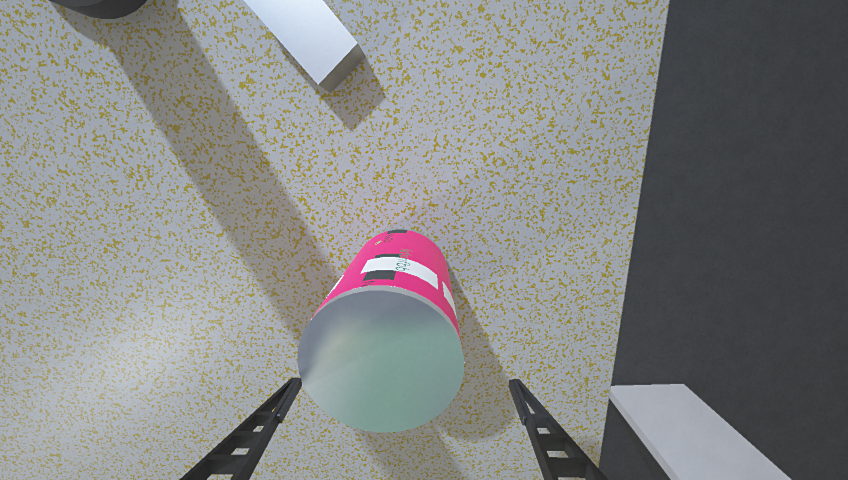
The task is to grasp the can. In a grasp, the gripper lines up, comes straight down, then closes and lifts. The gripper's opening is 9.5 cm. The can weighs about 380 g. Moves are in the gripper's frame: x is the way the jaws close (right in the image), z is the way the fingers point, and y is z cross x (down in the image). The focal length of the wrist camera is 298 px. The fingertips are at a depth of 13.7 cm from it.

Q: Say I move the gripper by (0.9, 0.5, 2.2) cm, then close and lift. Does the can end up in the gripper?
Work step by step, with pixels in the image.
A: Open fingertips: (336, 360) and (514, 361)
Their height above the table: 8.6 cm
Way in: a finger hits the can at (319, 398).
Answer: No.

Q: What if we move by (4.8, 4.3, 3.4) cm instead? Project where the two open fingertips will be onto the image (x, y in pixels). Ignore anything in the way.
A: (411, 399) and (568, 400)

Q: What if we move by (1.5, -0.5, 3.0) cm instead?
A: (349, 335) and (522, 335)

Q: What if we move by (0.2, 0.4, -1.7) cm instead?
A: (291, 419) and (524, 421)

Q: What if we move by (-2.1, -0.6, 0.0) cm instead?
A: (255, 370) and (463, 372)
